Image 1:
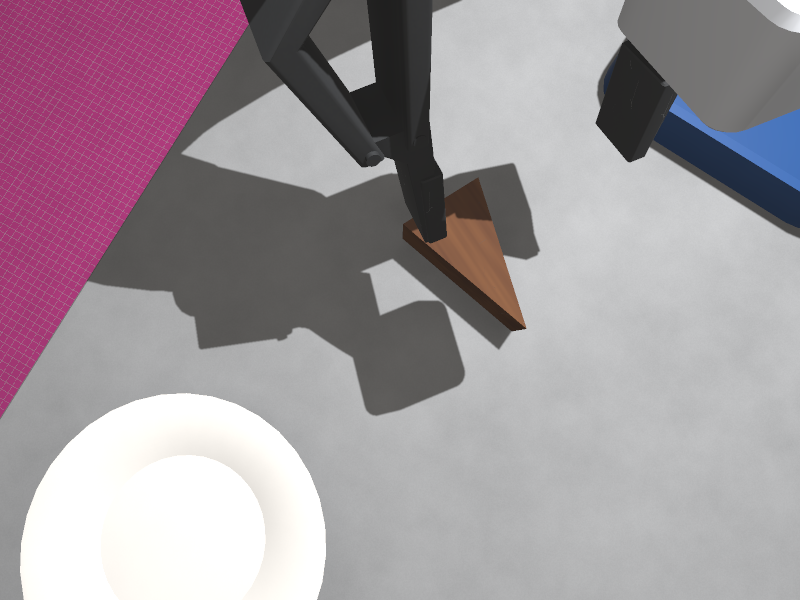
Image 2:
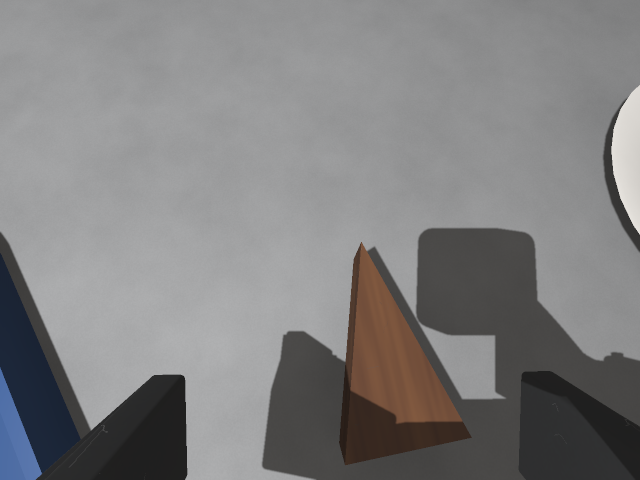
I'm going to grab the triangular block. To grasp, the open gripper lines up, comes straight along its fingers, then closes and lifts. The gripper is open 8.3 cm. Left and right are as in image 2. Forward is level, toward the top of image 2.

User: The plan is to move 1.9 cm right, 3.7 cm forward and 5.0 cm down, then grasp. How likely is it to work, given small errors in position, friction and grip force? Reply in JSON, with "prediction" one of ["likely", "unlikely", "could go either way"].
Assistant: {"prediction": "could go either way"}

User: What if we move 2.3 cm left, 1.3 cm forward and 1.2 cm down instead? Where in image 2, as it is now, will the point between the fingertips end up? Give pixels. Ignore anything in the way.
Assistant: (271, 367)

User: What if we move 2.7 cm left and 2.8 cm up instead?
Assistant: (218, 457)

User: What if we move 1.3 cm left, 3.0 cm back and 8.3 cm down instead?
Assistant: (306, 460)

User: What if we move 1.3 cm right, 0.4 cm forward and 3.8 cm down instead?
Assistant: (378, 390)

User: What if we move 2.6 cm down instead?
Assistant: (345, 407)

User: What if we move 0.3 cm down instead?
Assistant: (353, 421)

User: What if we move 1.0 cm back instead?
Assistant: (355, 470)

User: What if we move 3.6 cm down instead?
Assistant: (343, 403)
